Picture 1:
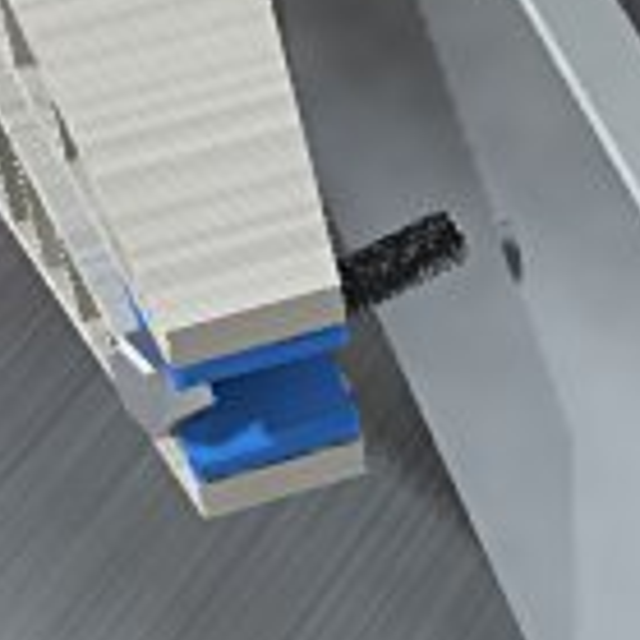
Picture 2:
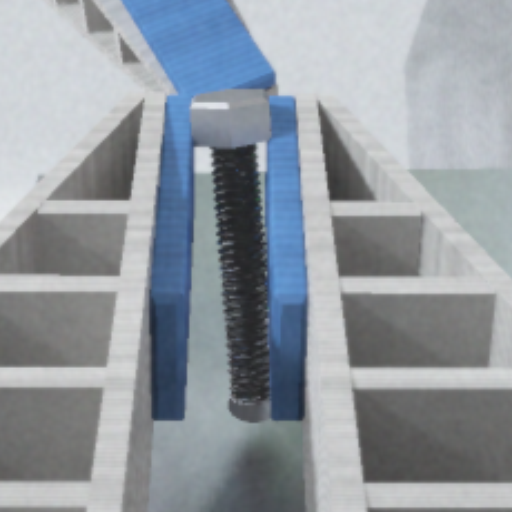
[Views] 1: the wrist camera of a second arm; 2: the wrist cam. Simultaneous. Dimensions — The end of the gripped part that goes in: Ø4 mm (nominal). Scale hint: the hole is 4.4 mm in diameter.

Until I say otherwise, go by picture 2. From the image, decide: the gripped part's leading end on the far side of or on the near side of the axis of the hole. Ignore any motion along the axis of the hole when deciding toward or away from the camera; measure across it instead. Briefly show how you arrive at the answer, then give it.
Picture 2: tip at (253, 396), hole at (254, 404)
Picture 1: tip at (450, 237), hole at (511, 252)
Let g be the gap along the axis, d the offset away from picture 2's camera, and s the offset to the right in picture 2
s ≈ 0.0 mm
In picture 2 it looks 0.7 mm out along the axis: 0.75 g + 0.66 d = 0.7
In picture 1 it looks 3.7 mm out along the axis: 0.97 g - 0.17 d + 0.16 s = 3.7
Solving: g = 3.3 mm, d = -2.7 mm
Answer: Near side

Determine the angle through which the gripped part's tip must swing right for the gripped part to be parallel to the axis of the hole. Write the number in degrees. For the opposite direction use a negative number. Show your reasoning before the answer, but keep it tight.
Tip at (253, 396)
20 mm back along its center line: (234, 155)
If it were straight, that would be at (251, 189)
The difference has a component of 16.9 px left
At about 12.83 px/mm, that's 16.9 / 12.83 = 1.3 mm
Its rear end leans asin(1.3 / 20) = 4° that way, so its tip points right
Answer: -4

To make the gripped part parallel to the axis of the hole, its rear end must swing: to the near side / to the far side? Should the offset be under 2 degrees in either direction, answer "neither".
Near side
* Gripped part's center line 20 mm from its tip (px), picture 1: (201, 359)
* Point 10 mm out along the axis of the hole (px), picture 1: (368, 288)
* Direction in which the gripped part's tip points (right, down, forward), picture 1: [0.77, -0.45, 0.44]
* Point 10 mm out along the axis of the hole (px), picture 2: (252, 308)
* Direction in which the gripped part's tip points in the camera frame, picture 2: [0.08, 0.99, 0.10]
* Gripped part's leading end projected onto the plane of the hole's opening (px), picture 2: (254, 428)
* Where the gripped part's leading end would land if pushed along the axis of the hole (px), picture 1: (497, 225)

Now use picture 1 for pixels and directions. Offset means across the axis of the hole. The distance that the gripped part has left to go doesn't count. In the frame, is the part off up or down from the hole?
up

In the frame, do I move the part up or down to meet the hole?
down
